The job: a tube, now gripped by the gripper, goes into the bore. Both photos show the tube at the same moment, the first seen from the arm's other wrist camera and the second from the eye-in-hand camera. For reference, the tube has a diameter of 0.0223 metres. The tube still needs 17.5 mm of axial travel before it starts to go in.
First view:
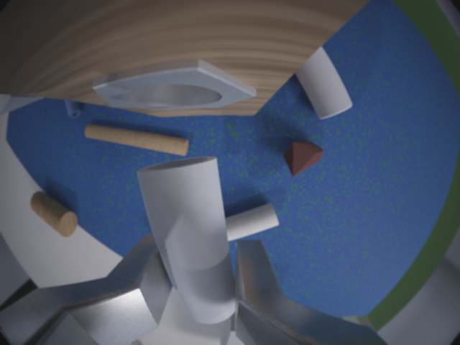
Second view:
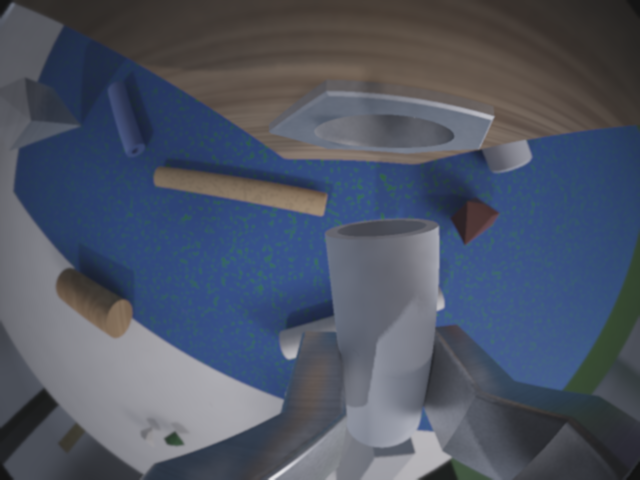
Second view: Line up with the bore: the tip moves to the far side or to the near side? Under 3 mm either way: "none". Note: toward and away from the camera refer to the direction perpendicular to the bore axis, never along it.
none

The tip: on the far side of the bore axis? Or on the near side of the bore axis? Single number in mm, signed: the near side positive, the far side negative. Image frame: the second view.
-2

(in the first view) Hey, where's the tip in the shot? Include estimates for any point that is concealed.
x=176, y=163

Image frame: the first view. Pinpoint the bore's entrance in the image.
x=172, y=98

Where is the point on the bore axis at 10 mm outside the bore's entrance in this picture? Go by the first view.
x=172, y=135

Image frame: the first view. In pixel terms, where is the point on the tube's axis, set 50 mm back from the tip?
x=207, y=292

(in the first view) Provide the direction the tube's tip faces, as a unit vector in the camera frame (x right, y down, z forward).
[-0.12, -0.97, -0.19]

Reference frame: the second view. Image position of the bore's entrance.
x=384, y=135

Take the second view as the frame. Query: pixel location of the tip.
x=381, y=227

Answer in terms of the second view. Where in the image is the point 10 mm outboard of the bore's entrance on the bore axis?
x=383, y=188

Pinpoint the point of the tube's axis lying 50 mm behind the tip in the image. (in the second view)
x=383, y=403

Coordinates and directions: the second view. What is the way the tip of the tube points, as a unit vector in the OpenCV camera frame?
[-0.12, -0.97, -0.19]

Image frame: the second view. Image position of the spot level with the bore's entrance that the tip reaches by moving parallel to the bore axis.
x=384, y=137

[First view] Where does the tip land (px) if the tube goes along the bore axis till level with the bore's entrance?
x=176, y=99

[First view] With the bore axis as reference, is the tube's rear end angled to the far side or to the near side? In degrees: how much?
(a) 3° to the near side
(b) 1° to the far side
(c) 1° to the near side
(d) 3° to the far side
a

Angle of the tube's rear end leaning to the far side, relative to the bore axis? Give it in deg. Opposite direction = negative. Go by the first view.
-3
